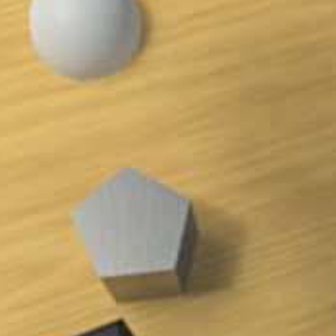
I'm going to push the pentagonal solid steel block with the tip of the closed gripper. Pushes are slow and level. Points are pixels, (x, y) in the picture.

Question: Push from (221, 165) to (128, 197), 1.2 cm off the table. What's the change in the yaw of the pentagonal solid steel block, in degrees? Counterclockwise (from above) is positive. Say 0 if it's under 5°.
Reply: 36

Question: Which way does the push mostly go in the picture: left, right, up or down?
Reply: left
